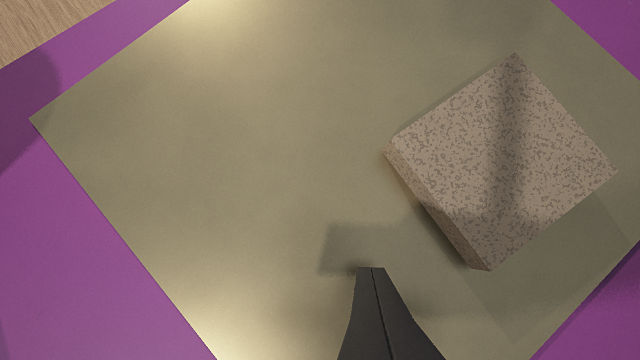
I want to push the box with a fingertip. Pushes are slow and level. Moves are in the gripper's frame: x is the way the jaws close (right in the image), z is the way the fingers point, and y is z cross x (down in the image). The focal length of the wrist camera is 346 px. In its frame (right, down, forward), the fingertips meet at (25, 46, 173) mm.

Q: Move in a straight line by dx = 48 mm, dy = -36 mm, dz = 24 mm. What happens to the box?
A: It slides along with almost no turn.

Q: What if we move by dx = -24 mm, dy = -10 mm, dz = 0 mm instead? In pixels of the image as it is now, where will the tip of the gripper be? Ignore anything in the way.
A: (322, 252)

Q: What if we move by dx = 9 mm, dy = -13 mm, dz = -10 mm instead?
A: (395, 262)

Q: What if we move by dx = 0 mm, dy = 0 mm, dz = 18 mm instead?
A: (365, 251)
